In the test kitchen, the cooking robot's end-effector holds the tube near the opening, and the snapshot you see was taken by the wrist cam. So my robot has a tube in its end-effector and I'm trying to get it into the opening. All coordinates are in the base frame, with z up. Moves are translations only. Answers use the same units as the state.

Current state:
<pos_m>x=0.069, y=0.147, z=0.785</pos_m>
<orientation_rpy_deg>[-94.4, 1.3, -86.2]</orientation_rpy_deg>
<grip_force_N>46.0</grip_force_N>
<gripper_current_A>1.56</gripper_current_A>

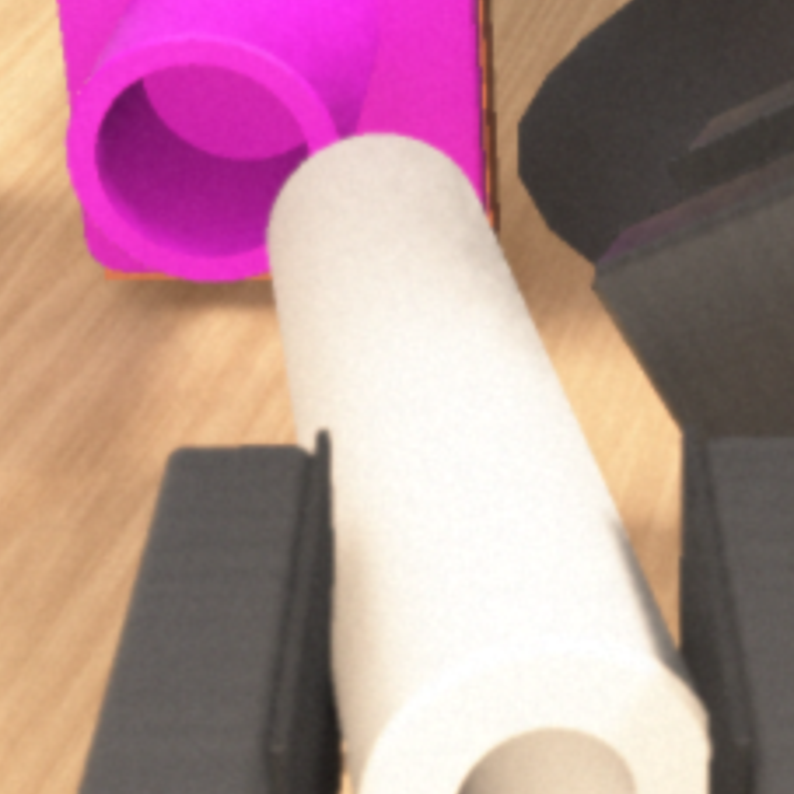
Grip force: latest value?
46.0 N
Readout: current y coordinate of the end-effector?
0.147 m
